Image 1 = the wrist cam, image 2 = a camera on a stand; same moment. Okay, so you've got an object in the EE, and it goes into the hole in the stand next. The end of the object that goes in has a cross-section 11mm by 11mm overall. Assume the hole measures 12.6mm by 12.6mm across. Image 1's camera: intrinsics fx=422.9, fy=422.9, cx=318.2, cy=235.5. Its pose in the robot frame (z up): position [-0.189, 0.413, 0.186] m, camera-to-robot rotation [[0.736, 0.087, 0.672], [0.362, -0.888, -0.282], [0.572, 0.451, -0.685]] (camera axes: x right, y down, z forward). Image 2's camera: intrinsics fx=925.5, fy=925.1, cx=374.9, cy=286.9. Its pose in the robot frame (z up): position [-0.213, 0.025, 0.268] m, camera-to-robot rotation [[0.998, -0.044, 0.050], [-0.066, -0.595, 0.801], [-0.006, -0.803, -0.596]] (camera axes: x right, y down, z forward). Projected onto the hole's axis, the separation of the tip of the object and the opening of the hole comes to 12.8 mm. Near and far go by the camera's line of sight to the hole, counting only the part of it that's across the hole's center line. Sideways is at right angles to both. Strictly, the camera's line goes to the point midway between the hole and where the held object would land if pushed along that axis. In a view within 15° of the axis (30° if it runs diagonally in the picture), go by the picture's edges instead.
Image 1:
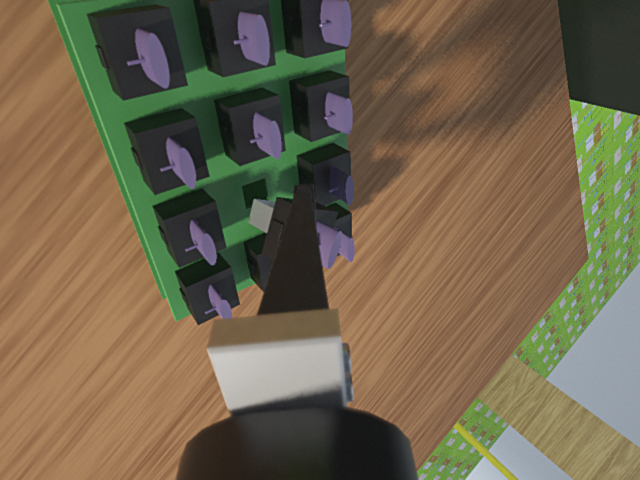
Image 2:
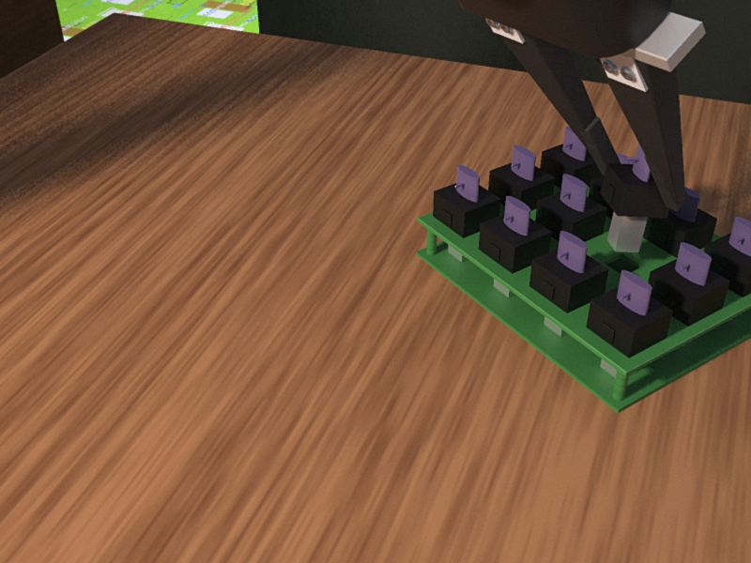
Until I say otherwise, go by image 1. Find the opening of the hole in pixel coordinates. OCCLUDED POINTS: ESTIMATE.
[255, 193]

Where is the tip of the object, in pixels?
[260, 211]

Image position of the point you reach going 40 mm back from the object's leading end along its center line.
[321, 243]

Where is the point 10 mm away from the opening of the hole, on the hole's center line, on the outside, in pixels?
[265, 201]

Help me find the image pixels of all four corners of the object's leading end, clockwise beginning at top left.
[253, 199], [271, 201], [266, 222], [248, 221]

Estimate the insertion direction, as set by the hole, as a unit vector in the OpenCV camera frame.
[-0.57, -0.45, 0.69]

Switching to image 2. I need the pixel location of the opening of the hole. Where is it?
[622, 264]

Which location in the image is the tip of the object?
[622, 246]

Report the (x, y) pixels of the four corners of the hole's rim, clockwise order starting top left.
[602, 262], [622, 253], [642, 266], [623, 275]

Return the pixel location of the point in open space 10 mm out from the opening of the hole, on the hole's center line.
[626, 246]

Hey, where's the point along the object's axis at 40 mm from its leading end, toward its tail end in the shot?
[643, 163]

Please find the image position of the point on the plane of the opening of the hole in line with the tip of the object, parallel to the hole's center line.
[618, 270]

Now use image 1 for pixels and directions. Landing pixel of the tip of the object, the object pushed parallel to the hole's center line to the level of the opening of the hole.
[247, 200]

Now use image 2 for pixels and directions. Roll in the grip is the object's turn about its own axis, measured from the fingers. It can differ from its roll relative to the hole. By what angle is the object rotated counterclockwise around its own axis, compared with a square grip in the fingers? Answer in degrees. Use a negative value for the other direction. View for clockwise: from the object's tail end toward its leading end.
-29.2

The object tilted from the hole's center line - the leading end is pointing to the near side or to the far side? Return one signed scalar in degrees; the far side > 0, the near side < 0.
-8.5

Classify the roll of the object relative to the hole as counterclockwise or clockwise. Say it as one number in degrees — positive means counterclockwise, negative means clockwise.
-29.2

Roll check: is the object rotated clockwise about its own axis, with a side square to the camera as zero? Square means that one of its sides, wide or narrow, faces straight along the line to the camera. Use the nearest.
no

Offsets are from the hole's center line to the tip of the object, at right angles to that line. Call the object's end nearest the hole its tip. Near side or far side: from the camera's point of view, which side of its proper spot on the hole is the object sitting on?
Near side

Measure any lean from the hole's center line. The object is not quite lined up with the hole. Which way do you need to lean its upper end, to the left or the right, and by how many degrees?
To the left, 3.1°
